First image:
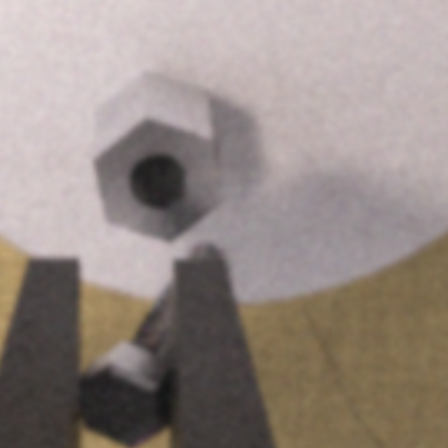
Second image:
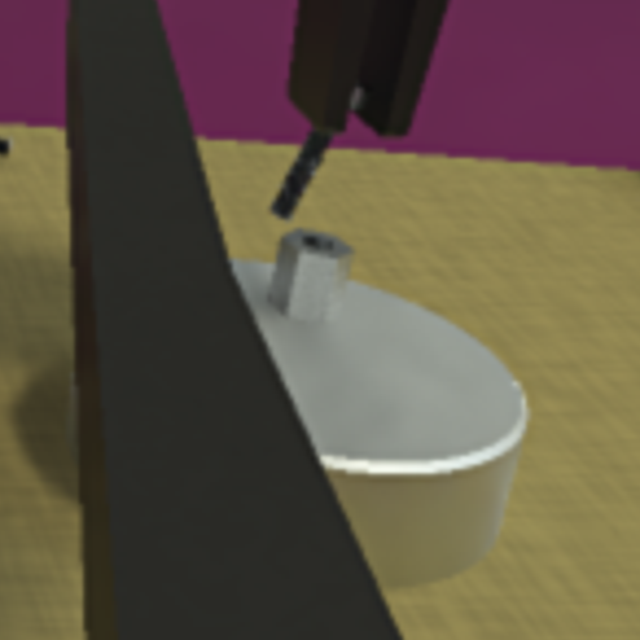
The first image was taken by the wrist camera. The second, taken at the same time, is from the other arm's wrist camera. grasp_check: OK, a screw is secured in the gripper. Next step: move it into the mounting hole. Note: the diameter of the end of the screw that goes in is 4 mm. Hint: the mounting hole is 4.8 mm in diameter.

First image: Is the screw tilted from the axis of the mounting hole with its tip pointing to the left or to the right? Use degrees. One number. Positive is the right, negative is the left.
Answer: 17
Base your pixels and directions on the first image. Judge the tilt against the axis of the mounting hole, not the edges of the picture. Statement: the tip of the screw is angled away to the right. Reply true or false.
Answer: true
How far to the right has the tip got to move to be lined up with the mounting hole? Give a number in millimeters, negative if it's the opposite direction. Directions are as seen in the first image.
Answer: -4
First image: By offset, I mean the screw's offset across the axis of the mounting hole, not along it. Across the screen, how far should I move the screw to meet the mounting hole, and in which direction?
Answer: 4 mm to the left
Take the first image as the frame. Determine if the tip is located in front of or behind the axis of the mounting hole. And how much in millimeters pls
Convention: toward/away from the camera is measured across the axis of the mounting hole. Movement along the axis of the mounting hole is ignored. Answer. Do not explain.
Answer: 7 mm behind
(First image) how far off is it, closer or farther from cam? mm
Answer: farther, 7 mm
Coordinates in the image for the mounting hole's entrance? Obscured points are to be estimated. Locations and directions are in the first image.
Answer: (158, 181)
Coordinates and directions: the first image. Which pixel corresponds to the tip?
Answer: (208, 262)
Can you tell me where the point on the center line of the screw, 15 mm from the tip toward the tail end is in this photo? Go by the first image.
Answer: (155, 350)
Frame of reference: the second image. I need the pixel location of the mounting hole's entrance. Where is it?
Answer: (317, 243)
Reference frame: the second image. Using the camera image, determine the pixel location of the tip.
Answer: (279, 215)
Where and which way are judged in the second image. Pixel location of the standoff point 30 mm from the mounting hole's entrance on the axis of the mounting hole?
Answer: (357, 56)
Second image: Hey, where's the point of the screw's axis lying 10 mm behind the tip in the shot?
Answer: (308, 158)
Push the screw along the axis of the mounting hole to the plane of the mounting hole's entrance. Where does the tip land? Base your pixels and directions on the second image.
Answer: (277, 224)
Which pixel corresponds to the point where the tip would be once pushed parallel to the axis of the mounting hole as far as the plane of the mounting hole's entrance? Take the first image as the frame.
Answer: (207, 253)
